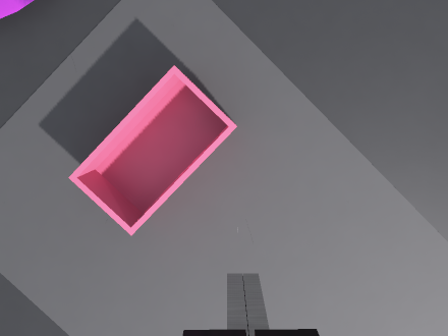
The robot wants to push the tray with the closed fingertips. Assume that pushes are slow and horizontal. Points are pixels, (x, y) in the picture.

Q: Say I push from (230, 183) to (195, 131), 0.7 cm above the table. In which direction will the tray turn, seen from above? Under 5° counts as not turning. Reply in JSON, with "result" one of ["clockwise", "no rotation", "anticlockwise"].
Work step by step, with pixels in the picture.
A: In the picture, it goes mostly up.
The center of mass is at (158, 148).
The push's line passes right of the center of mass.
Pushing up, right of the center of mass, turns it counterclockwise.
Answer: {"result": "anticlockwise"}
